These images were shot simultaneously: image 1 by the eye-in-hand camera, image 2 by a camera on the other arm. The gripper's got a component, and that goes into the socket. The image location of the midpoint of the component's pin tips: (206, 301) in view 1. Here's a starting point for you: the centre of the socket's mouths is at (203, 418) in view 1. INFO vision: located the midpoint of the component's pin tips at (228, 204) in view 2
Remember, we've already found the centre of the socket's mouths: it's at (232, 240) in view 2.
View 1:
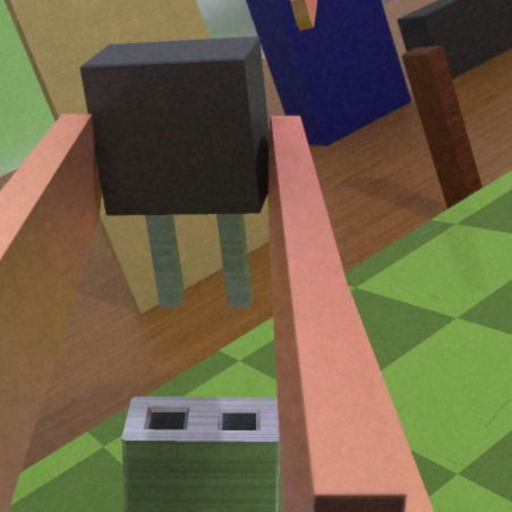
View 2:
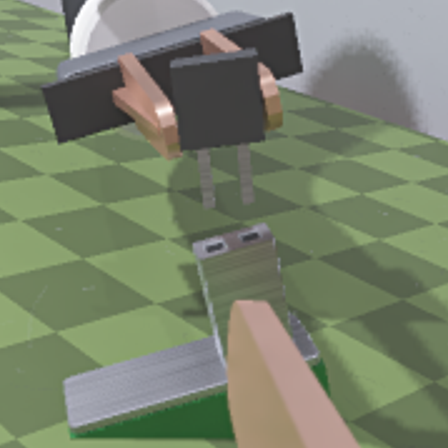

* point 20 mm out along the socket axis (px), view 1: (203, 307)
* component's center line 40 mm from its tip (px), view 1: (175, 76)
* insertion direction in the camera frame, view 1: [-0.02, 0.96, 0.28]
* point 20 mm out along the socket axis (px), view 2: (220, 184)
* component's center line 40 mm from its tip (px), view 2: (214, 71)
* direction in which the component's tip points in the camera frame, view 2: [0.14, 0.89, 0.43]
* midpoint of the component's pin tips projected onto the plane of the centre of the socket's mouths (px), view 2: (239, 252)
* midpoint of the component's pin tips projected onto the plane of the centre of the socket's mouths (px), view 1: (206, 389)
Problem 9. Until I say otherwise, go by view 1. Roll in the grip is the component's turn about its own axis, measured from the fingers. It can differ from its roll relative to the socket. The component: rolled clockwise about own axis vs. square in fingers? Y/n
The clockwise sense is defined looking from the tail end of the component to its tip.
yes
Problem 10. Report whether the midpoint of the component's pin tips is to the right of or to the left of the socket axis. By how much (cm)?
right, 0.05 cm
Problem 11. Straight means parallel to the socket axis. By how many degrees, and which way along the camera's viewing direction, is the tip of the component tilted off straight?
5° away from the camera
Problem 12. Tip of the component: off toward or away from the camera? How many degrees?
Away, 5°
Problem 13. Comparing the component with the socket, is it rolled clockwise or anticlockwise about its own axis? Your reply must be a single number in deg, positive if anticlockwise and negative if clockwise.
-11
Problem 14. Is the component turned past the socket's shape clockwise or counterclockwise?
clockwise
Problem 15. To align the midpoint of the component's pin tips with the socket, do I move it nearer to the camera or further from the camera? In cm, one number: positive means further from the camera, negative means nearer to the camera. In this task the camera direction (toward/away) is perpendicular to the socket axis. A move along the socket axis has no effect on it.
-0.92
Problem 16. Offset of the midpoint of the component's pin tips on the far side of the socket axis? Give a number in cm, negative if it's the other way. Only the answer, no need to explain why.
0.92
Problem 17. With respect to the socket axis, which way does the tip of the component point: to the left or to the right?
right
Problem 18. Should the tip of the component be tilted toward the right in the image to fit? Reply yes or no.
no
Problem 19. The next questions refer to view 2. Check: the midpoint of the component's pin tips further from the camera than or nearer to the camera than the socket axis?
nearer
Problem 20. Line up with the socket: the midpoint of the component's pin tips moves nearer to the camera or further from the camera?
further
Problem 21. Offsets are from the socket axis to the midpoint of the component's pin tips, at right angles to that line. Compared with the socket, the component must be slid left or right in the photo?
Left
